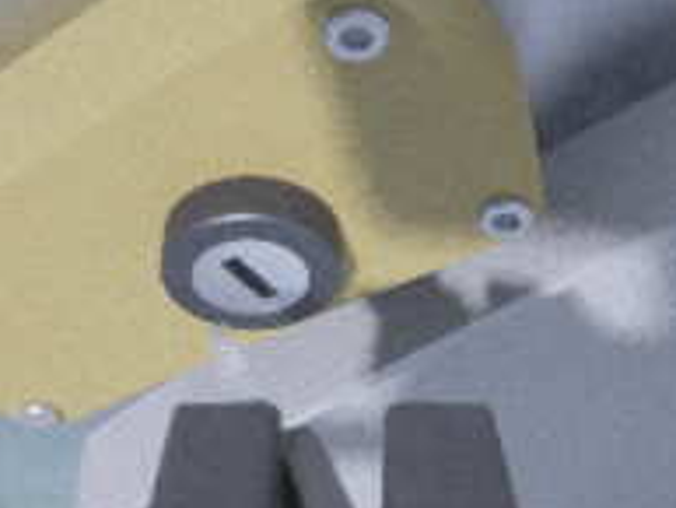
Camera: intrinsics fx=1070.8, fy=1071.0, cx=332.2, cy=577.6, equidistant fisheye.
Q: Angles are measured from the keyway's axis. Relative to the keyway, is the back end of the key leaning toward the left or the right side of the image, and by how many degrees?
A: Toward the right side, 16.0 degrees

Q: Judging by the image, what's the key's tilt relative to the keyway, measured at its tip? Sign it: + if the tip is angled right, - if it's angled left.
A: -16.0°

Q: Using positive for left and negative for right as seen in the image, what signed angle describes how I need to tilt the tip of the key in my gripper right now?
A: -16.0°

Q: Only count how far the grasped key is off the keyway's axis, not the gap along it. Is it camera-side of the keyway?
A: Yes.

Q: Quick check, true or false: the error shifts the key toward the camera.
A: True

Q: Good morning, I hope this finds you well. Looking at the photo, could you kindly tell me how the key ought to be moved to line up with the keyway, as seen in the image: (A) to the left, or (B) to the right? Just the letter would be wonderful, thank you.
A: B

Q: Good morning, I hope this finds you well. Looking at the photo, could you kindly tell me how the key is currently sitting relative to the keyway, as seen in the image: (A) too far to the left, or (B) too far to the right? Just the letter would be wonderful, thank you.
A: A

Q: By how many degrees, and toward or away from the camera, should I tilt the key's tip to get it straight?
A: 20.6 degrees, toward the camera.

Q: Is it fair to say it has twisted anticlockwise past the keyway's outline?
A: No
